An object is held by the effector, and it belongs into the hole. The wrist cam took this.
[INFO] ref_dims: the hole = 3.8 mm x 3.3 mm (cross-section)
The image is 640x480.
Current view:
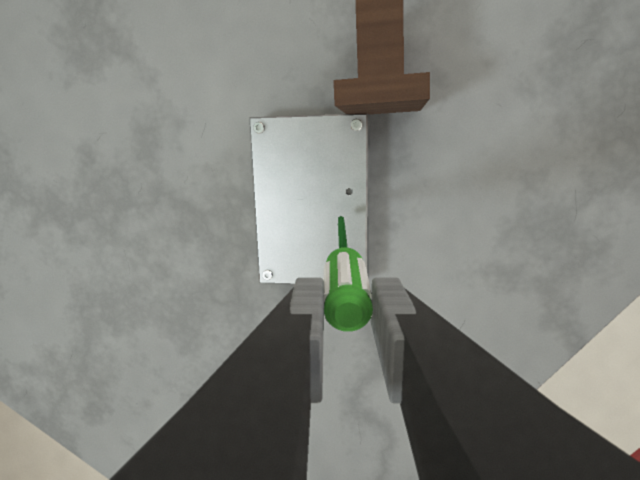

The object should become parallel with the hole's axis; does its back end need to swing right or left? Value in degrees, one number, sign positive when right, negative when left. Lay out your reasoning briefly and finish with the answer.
Tip at (340, 218)
50 mm back along its center line: (343, 250)
If it were straight, that would be at (325, 240)
The difference has a component of 17.9 px right
At about 2.55 px/mm, that's 17.9 / 2.55 = 7.0 mm
Its back end leans asin(7.0 / 50) = 8° that way, so its tip points left
Answer: -8

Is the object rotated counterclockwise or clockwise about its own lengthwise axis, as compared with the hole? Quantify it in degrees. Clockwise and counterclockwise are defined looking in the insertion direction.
Hard to tell from this view: somewhere between 26° clockwise and 9° counterclockwise. I'd look again from closer, or from another side.

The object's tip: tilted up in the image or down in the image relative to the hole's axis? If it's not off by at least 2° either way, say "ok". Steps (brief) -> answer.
Tip at (340, 218)
50 mm back along its center line: (343, 250)
If it were straight, that would be at (325, 240)
The difference has a component of 10.0 px down in the image
At about 2.5 px/mm, that's 10.0 / 2.5 = 4.0 mm
Its back end leans asin(4.0 / 50) = 5° that way, so its tip points up in the image
Answer: up

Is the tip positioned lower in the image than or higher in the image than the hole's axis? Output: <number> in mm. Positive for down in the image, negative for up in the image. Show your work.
Tip at (340, 218), hole at (348, 191)
Gap along the axis ≈ 11.8 mm
Pushed straight in, it lands at (343, 215)
Its miss has a component of 23.5 px down in the image
Scale that way ≈ 1.88 px/mm
Offset = 23.5 / 1.88 = 12.5 mm
Answer: 12.5
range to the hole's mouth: 21.7 cm
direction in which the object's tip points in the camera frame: [0.01, -0.32, 0.95]
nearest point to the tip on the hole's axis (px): (346, 194)
